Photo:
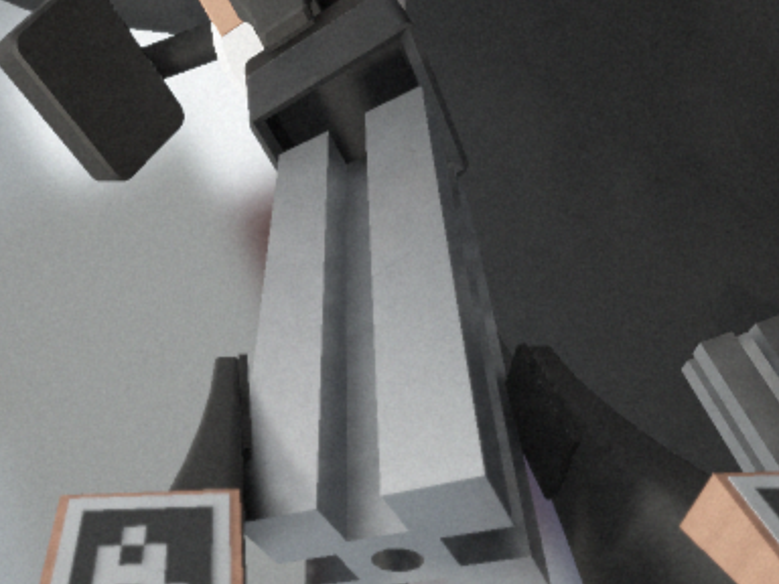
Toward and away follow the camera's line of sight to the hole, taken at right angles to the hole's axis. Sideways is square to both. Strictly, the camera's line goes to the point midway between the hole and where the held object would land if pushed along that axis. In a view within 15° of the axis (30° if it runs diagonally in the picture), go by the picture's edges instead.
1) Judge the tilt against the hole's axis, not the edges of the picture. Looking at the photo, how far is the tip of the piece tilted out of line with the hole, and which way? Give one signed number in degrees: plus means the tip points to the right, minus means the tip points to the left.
8°
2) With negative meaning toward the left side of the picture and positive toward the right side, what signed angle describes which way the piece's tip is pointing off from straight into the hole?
+8°
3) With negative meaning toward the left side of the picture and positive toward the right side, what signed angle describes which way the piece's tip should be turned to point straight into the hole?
-8°
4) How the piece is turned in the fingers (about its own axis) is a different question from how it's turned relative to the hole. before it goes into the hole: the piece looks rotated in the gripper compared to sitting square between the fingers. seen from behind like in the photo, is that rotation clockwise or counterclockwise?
counterclockwise
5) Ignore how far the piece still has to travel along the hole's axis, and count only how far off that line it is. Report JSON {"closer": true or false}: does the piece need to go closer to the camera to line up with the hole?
{"closer": true}
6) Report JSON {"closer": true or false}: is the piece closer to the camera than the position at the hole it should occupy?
{"closer": false}
